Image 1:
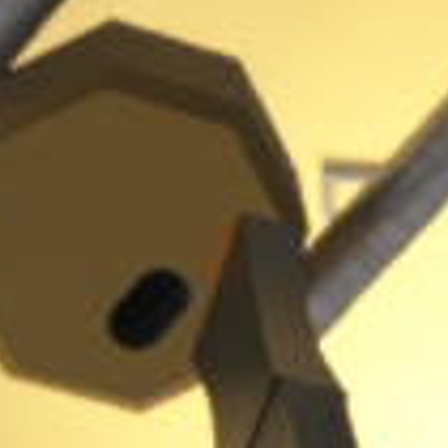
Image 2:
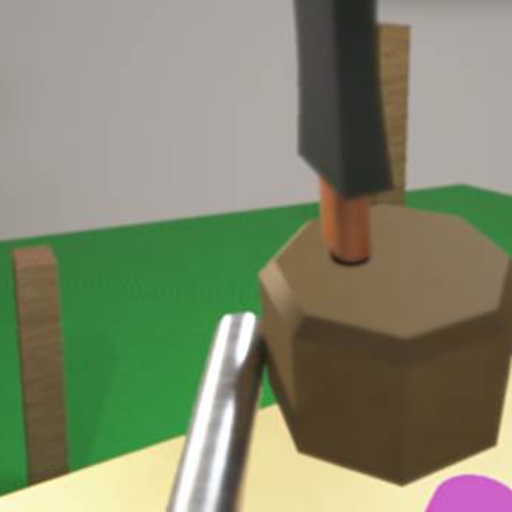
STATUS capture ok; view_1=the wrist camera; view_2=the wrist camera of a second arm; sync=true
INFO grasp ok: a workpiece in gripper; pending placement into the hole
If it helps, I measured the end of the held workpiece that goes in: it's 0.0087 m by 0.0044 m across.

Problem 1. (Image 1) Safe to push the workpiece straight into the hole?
Not yet. Roll the workpiece 22° clockwise, as seen from its rear end. Move the workpiece 9 mm to the left and 9 mm away from the viewer. Then slide it straight in.
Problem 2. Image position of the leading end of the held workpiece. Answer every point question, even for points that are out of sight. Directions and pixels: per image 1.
(238, 252)
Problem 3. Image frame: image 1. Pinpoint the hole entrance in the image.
(148, 309)
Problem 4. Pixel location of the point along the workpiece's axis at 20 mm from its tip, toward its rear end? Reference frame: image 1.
(253, 336)
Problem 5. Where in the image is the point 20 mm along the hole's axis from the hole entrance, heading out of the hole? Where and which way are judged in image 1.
(145, 388)
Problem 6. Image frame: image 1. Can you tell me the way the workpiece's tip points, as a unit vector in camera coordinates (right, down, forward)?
[-0.10, -0.38, 0.92]
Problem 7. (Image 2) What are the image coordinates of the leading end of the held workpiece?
(346, 244)
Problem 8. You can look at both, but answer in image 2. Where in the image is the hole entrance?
(350, 247)
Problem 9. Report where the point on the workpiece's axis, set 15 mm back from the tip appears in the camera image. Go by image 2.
(339, 133)
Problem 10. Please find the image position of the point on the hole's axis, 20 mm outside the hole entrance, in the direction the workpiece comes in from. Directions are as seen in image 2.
(349, 125)
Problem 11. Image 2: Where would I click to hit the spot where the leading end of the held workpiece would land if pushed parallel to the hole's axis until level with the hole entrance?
(346, 300)
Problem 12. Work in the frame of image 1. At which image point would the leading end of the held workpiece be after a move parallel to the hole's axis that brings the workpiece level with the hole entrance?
(235, 223)
